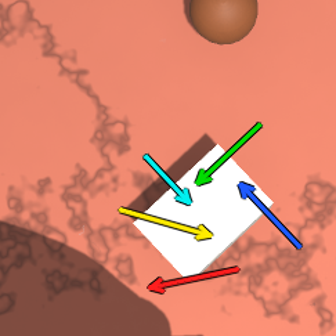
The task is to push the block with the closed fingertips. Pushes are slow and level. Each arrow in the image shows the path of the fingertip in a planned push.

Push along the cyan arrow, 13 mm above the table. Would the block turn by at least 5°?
No.
